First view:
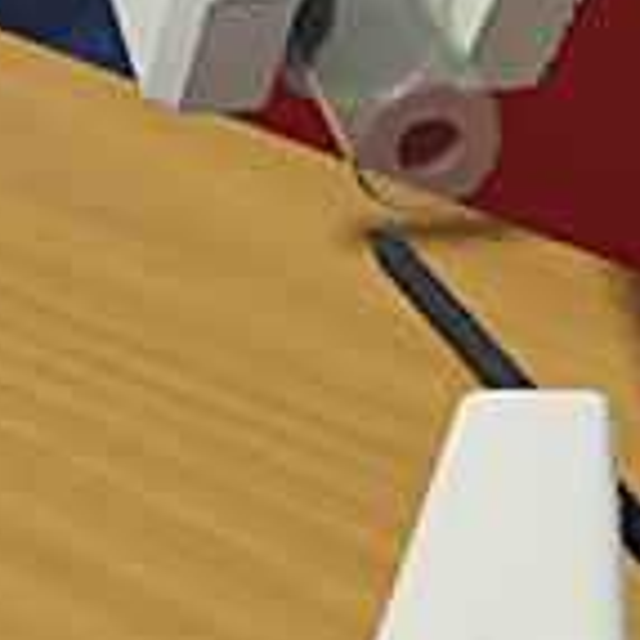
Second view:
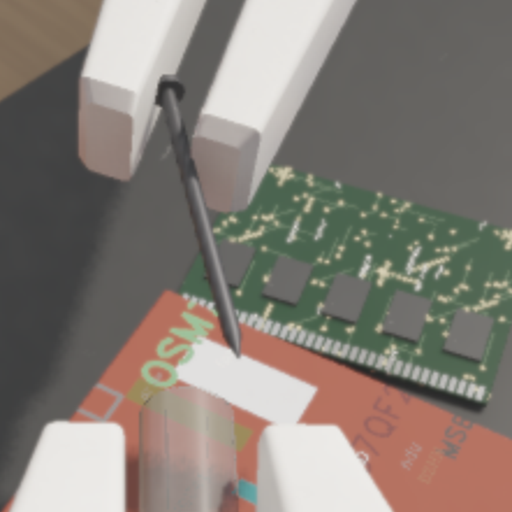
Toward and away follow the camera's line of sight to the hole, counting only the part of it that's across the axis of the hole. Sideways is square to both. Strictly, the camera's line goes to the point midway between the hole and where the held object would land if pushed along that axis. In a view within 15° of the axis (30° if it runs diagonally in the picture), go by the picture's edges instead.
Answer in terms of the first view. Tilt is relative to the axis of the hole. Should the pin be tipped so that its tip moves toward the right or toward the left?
Its tip should move toward the right.
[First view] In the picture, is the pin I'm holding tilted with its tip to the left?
Yes
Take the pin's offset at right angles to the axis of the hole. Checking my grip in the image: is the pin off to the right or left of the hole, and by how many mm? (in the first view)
Left, 5 mm
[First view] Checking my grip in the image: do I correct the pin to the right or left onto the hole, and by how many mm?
Right, 5 mm
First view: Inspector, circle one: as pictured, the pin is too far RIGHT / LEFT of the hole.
Left
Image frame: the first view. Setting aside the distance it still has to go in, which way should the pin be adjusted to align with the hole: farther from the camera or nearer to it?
Farther
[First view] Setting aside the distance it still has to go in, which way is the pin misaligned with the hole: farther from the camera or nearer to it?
Nearer
